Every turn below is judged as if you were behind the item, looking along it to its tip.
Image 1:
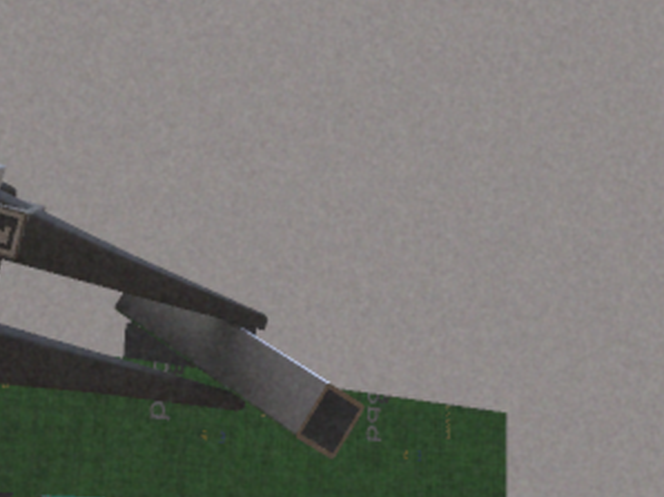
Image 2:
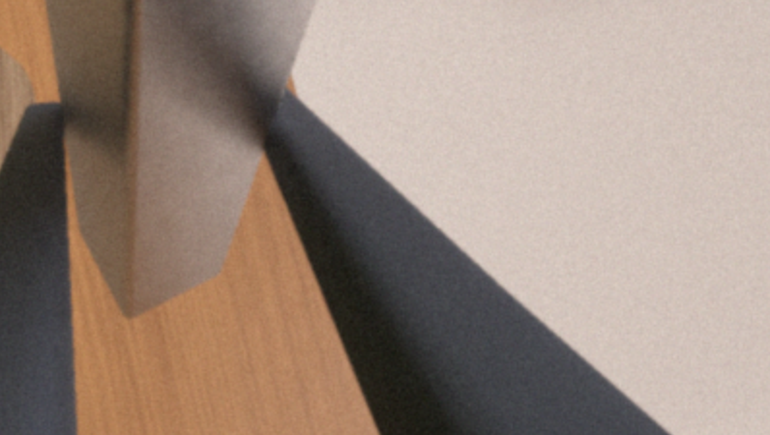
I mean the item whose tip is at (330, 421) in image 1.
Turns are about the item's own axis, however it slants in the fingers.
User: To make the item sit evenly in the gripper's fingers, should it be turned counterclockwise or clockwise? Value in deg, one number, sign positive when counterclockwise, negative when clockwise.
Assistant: -22
